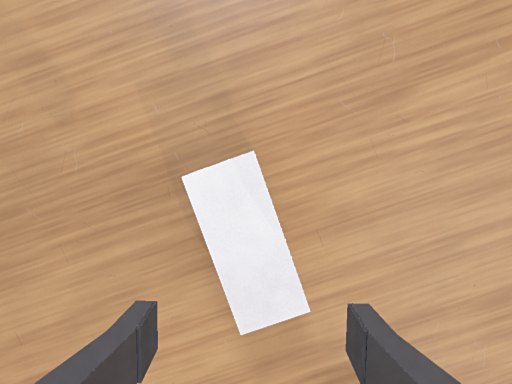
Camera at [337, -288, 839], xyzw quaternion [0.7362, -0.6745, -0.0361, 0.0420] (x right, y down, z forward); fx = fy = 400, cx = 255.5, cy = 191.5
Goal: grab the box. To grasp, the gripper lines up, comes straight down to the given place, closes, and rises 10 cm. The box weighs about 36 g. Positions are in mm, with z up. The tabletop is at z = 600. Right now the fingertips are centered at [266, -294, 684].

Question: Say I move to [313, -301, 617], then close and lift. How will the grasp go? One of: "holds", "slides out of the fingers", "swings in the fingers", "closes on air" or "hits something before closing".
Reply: hits something before closing
